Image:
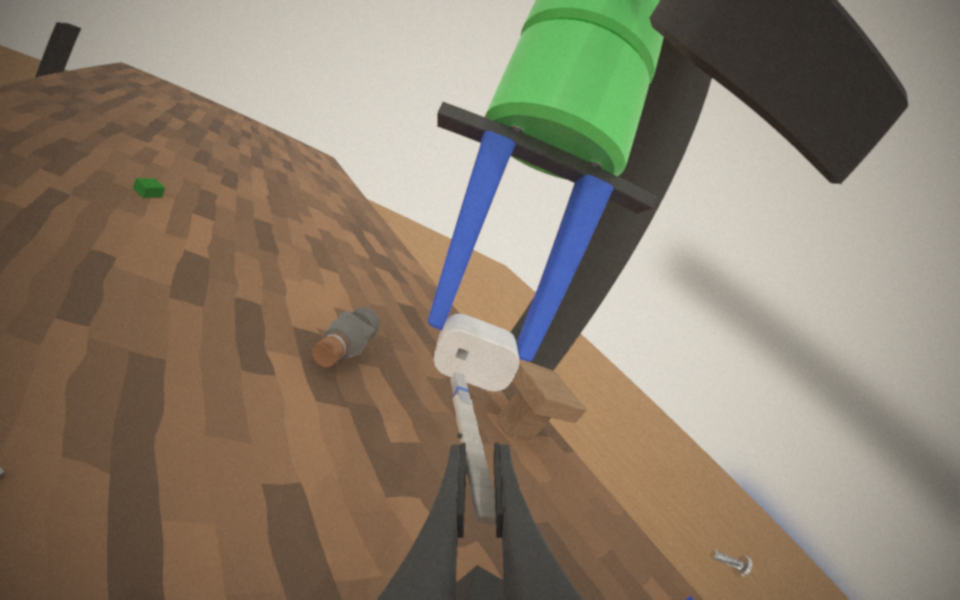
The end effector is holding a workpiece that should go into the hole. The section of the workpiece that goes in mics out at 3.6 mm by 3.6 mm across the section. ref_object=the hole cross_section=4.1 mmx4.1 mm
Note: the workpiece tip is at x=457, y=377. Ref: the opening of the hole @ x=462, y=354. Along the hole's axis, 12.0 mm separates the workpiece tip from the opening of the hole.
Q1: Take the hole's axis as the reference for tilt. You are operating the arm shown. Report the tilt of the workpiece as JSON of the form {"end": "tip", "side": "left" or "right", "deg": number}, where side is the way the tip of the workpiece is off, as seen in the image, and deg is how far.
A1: {"end": "tip", "side": "left", "deg": 9}
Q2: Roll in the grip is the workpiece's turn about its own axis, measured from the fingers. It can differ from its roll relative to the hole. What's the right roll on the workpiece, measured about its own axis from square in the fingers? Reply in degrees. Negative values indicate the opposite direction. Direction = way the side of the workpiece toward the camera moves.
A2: +28
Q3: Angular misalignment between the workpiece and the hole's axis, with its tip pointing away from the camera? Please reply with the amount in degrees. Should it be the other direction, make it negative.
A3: -3
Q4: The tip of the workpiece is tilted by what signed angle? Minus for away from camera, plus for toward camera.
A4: +3°
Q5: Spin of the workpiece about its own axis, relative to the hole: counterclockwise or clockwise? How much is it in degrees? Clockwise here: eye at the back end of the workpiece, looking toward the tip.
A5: 5 degrees clockwise
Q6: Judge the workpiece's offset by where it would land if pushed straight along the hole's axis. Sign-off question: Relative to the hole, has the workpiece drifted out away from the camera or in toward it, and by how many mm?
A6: Out away from the camera, 2.8 mm
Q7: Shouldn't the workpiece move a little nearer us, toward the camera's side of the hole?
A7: Yes
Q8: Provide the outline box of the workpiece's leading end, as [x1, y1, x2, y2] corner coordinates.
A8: [450, 371, 464, 382]
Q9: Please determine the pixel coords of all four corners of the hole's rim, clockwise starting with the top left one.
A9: x=458, y=347, x=469, y=351, x=465, y=360, x=454, y=357
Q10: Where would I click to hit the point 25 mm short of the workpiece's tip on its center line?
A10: x=467, y=423
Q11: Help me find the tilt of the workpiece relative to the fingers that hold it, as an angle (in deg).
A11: 10
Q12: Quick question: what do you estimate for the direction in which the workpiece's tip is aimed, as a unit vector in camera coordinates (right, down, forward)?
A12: [-0.16, -0.37, 0.92]
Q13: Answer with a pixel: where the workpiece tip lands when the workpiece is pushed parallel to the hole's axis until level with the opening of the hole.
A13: x=459, y=361
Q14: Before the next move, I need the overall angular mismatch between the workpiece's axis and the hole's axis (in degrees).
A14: 10
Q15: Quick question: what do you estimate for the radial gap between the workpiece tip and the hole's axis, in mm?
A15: 2.9
